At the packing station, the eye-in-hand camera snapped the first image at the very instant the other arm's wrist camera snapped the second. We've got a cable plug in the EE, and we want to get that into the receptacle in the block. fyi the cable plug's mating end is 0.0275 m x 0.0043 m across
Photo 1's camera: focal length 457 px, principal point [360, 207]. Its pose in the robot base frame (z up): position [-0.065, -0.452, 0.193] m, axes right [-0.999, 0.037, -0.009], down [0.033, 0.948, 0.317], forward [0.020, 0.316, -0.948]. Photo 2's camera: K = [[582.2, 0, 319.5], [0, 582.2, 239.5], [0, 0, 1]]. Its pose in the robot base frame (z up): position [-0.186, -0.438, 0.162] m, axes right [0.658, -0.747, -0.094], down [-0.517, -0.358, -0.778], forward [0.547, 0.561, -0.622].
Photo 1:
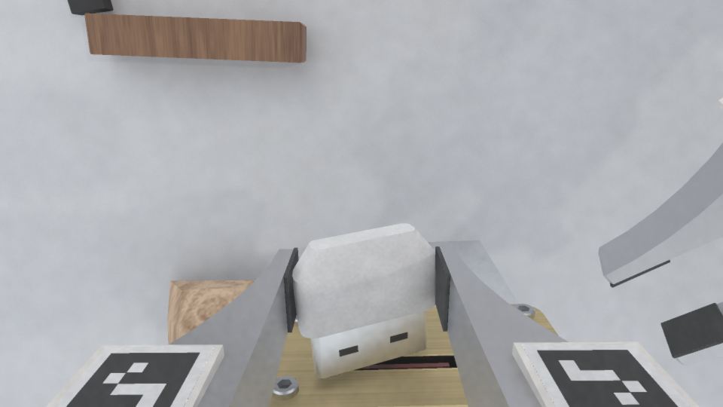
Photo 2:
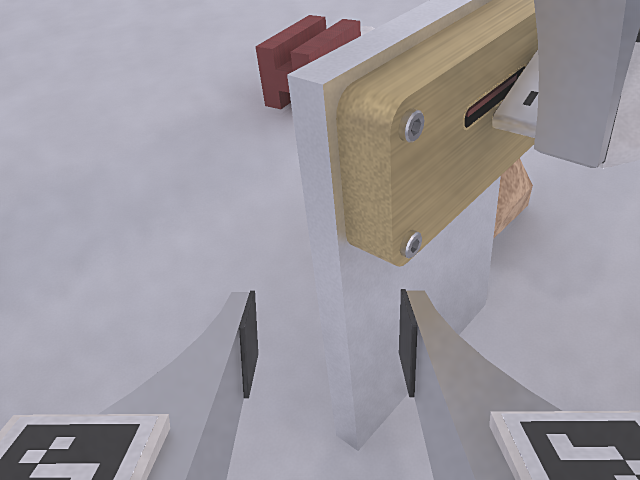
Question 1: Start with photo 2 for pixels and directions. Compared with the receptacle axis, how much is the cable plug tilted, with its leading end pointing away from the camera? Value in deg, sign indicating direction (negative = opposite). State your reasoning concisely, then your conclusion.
Leading end at [519, 82]
20 mm back along its center line: [610, 101]
If it were straight, that would be at [609, 102]
The difference has a component of 0.9 px farther from the camera
At about 1.23 px/mm, that's 0.9 / 1.23 = 0.7 mm
Its rear end leans asin(0.7 / 20) = 2° that way, so its leading end points closer to the camera
Answer: -2
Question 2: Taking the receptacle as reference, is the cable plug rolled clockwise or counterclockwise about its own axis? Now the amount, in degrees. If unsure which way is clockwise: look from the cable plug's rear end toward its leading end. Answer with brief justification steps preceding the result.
Across its leading end, its midline runs from [519, 75] to [519, 89]
Matched to the receptacle, that would run from [520, 73] to [518, 91]
So it's rolled about 19° counterclockwise
Answer: counterclockwise, 19°
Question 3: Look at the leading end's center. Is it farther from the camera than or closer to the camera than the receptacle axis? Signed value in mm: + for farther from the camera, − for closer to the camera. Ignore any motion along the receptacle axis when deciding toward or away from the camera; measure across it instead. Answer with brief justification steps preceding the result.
Photo 2: leading end at [519, 82], receptacle at [496, 95]
Photo 1: leading end at [372, 359], receptacle at [402, 362]
Let g be the gap along the axis, d the offset away from photo 2's camera, and s the offset downward in photo 2
s ≈ -3.9 mm
In photo 2 it looks 4.0 mm out along the axis: 0.92 g + 0.39 d + 0.01 s = 4.0
In photo 1 it looks -6.9 mm across the axis (right is positive): -0.92 d + 0.38 s = -6.9
Solving: g = 1.9 mm, d = 5.9 mm
Answer: +5.9
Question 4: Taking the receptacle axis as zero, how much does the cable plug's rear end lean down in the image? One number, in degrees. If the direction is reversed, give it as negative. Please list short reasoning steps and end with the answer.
Leading end at [519, 82]
20 mm back along its center line: [610, 101]
If it were straight, that would be at [609, 102]
The difference has a component of 1.3 px up in the image
At about 5.08 px/mm, that's 1.3 / 5.08 = 0.3 mm
Its rear end leans asin(0.3 / 20) = 1° that way, so its leading end points down in the image
Answer: -1
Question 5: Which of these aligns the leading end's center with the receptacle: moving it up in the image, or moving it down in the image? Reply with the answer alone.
down
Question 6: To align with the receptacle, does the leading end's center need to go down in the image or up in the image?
down
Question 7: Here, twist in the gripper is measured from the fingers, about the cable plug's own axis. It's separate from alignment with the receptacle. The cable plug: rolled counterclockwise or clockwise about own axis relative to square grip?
counterclockwise
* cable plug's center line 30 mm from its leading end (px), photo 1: [363, 239]
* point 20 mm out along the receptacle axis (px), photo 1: [401, 287]
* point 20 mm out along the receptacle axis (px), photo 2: [585, 116]
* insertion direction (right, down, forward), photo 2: [-0.75, -0.36, 0.56]
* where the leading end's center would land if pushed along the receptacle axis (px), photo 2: [511, 80]
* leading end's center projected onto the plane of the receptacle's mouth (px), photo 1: [372, 365]
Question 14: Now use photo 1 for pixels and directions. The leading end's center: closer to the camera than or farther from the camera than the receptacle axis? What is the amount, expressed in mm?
closer, 1.1 mm
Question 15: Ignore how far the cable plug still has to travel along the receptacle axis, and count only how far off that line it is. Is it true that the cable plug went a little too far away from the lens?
No
